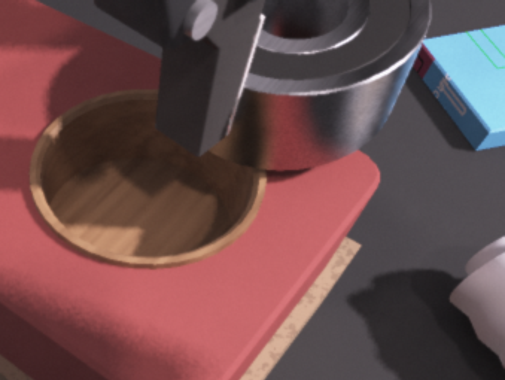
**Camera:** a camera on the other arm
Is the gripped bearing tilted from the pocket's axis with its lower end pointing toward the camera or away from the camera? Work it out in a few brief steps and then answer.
If it were straight, the gripped bearing would be seen about 53° from end-on
It's seen about 49° from end-on
Its top leans 53 - 49 = 4° toward the camera, so its lower end points away from the camera
Answer: Away
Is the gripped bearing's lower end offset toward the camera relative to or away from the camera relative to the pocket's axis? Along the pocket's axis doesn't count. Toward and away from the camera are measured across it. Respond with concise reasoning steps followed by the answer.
Lower end at x=280, y=91, pocket at x=145, y=168
Gap along the axis ≈ 3.4 mm
Pushed straight in, it lands at x=275, y=104
Its miss has a component of 85.9 px away from the camera
Scale that way ≈ 3.46 px/mm
Offset = 85.9 / 3.46 = 24.8 mm
Answer: Away
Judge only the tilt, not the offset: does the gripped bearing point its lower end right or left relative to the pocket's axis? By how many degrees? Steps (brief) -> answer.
Lower end at x=280, y=91
10 mm back along its center line: x=290, y=49
If it were straight, that would be at x=295, y=47
The difference has a component of 5.3 px left
At about 5.39 px/mm, that's 5.3 / 5.39 = 1.0 mm
Its top leans asin(1.0 / 10) = 6° that way, so its lower end points right
Answer: Right, 6°
